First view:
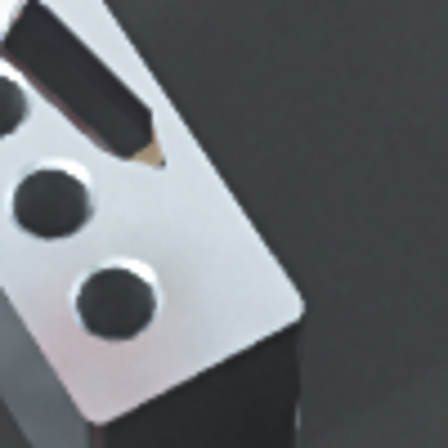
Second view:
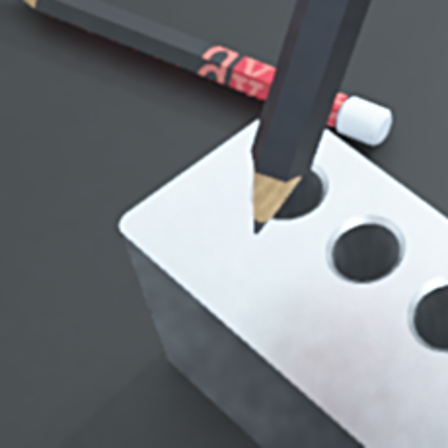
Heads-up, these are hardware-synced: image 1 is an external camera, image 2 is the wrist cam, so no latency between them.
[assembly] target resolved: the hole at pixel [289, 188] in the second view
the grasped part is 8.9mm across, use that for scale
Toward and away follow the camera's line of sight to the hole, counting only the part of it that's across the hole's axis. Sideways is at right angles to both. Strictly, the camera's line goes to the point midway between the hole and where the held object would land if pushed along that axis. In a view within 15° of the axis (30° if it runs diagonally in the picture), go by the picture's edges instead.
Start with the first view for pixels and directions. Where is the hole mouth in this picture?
(116, 299)

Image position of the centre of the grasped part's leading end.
(163, 165)

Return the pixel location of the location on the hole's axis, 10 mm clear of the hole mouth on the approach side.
(114, 267)

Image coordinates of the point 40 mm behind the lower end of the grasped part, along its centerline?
(55, 62)

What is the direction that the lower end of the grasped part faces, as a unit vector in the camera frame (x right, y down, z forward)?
[0.33, 0.26, 0.91]

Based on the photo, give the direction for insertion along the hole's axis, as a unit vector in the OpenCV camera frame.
[0.00, 0.39, 0.92]

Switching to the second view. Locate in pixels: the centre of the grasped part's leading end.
(256, 232)

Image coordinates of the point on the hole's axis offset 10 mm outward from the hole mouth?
(285, 152)

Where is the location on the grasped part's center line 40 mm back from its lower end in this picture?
(328, 15)

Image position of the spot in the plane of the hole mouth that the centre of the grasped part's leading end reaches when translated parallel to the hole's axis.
(263, 273)

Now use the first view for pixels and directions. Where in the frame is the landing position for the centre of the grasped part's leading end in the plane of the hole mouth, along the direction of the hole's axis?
(164, 205)

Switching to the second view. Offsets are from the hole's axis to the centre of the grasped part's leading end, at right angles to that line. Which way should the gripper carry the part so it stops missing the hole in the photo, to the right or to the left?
It should carry it to the right.

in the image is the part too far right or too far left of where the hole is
too far left

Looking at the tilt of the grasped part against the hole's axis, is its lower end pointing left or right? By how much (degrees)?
Left, 18.9°

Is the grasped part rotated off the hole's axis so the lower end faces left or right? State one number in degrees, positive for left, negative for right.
18.9

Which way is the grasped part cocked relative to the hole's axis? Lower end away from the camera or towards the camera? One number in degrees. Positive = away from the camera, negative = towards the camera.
-8.3

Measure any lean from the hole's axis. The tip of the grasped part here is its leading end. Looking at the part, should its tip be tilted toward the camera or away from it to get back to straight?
away

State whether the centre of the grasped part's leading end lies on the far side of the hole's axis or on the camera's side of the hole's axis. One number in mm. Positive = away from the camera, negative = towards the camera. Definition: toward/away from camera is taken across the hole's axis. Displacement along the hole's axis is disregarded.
-15
